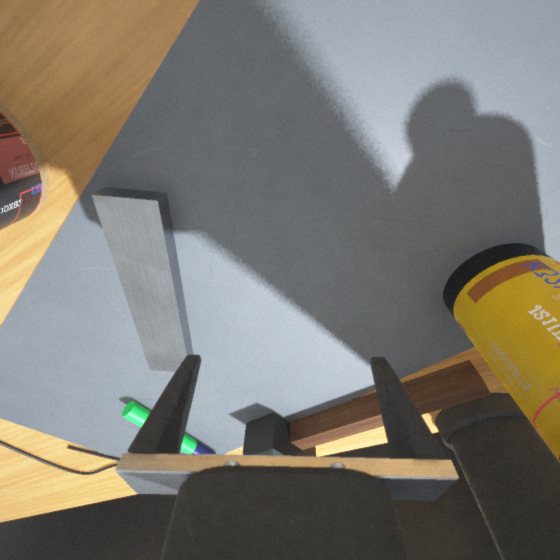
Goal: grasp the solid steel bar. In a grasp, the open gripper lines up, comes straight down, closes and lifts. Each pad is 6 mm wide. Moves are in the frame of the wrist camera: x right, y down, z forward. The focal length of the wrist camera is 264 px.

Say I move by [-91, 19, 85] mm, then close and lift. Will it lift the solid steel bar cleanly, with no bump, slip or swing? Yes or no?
No

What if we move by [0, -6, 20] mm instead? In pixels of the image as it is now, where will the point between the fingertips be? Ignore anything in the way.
[284, 338]

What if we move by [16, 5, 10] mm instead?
[312, 362]

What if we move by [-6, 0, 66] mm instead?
[275, 333]

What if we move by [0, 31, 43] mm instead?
[283, 385]

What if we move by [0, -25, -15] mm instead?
[285, 314]

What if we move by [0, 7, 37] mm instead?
[284, 352]
